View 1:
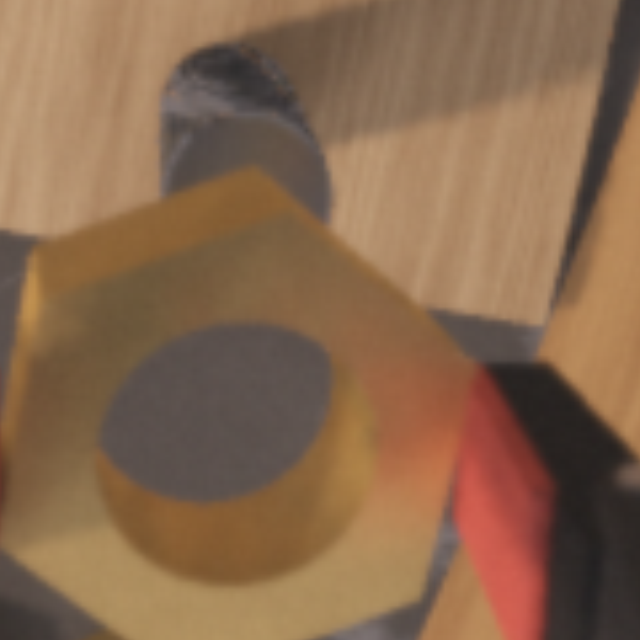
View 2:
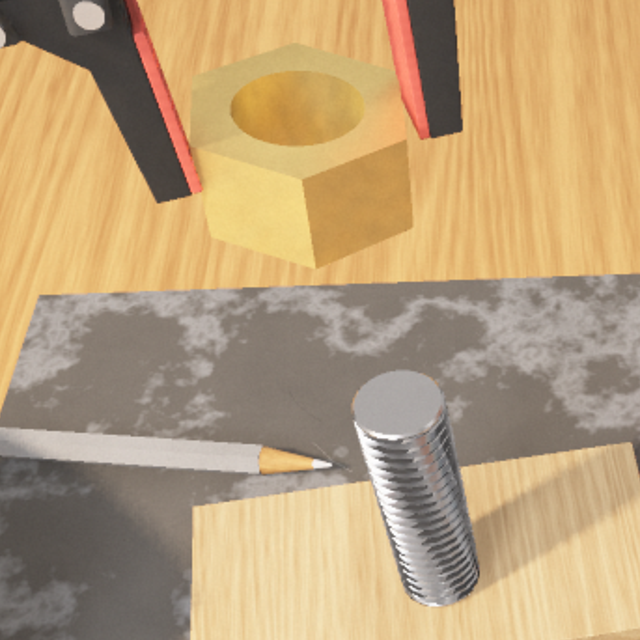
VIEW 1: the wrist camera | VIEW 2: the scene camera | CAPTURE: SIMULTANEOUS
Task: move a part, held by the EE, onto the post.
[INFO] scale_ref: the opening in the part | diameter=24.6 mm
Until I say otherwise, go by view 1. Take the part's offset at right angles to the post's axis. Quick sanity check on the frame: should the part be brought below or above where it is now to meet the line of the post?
Above
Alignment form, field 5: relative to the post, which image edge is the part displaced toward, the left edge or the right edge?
Left edge
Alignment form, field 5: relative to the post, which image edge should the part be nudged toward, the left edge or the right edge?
Right edge
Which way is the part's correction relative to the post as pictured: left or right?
Right
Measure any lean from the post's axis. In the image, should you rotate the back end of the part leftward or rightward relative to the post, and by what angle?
Leftward, 6°
